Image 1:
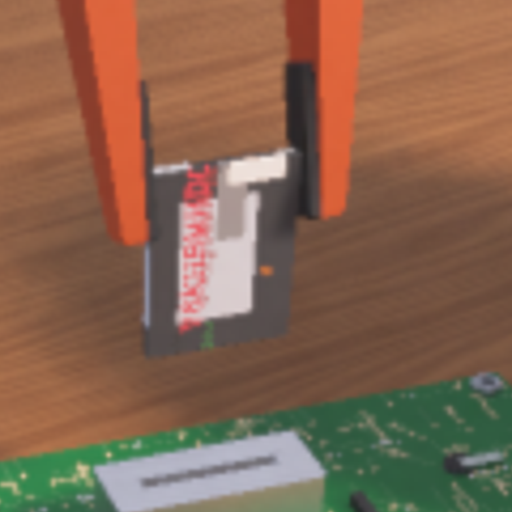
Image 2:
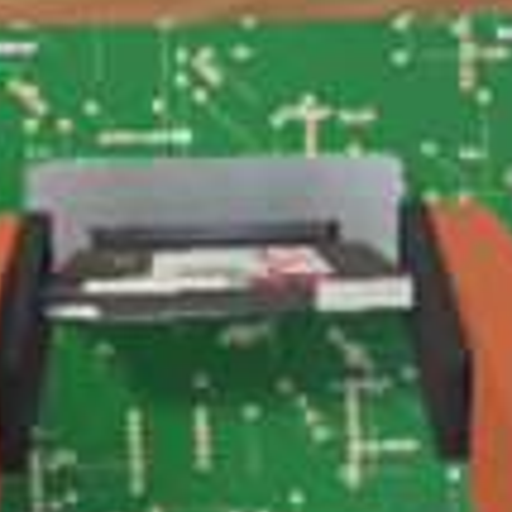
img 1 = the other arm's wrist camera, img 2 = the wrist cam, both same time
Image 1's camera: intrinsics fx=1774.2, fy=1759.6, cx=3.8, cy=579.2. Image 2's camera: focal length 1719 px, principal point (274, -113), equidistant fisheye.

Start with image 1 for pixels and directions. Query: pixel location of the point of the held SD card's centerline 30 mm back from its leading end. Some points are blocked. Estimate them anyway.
(224, 172)
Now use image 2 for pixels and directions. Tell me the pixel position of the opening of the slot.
(215, 237)
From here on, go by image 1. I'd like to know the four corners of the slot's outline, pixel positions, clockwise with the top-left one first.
(138, 479), (273, 454), (279, 462), (143, 488)
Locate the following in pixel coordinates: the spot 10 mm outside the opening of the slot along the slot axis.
(212, 421)
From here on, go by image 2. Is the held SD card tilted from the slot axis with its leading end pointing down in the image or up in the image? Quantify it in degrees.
0 degrees
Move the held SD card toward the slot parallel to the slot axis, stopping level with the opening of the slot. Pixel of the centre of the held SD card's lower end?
(216, 236)
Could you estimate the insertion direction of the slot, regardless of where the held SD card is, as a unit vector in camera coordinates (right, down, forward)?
[-0.05, 0.13, 0.99]
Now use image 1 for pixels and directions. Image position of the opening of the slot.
(209, 471)
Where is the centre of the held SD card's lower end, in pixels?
(215, 344)
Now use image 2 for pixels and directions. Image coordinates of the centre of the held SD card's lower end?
(220, 258)
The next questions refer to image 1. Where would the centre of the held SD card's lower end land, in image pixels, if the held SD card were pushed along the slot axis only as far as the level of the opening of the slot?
(209, 471)
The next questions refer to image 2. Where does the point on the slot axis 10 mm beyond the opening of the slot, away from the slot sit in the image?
(216, 244)
